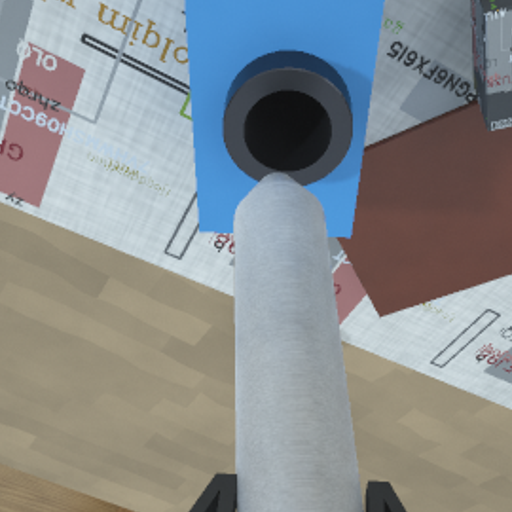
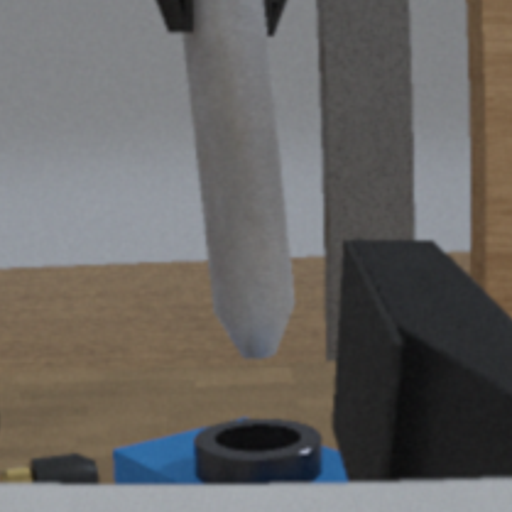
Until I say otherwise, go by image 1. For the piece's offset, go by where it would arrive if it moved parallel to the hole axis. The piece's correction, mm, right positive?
3 mm
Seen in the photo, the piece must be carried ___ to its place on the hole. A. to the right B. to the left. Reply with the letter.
A
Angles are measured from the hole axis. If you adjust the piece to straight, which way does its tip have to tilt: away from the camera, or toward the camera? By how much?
Away from the camera, 2 degrees
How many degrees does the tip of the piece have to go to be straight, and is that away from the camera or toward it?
2°, away from the camera
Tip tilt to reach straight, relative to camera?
2° away from the camera.
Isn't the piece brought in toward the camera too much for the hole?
No
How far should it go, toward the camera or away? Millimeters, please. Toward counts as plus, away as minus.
+2 mm
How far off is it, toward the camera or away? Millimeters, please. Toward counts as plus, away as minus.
-2 mm
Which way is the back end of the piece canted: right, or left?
It's canted right.
